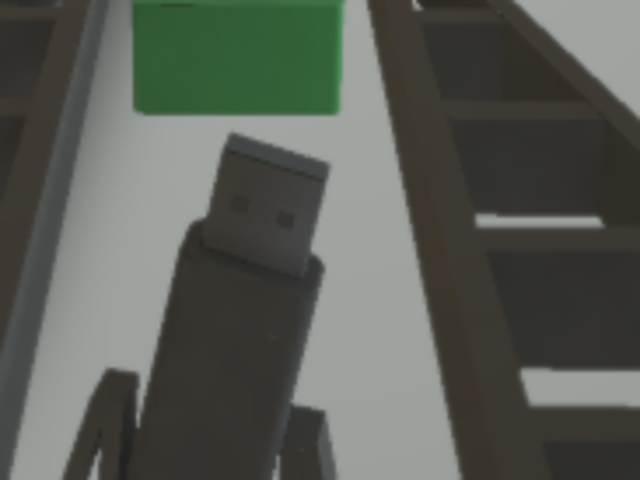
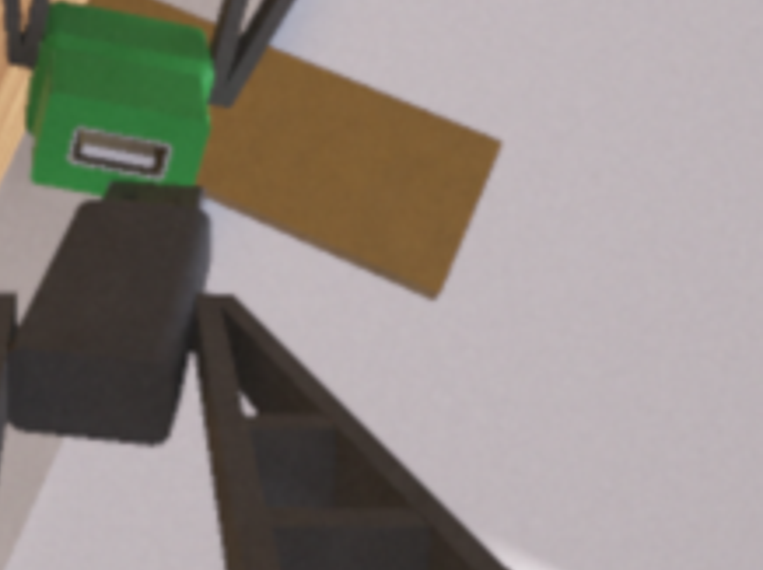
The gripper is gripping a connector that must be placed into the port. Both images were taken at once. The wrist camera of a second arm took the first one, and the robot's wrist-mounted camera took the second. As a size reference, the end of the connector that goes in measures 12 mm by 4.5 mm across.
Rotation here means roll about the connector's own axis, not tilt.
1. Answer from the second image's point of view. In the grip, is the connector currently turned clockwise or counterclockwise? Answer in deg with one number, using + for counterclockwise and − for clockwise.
-1
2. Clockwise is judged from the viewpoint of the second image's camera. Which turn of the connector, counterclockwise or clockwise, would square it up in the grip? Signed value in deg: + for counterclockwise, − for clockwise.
1
